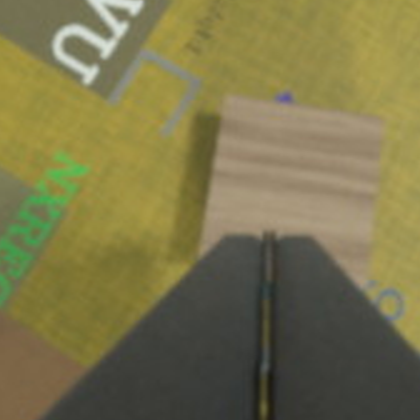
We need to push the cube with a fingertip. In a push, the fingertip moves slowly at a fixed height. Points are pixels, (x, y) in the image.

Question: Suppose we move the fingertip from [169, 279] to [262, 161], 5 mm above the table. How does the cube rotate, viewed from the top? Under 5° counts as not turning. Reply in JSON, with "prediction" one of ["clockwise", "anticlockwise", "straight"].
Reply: {"prediction": "clockwise"}

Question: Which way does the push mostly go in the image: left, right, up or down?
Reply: up
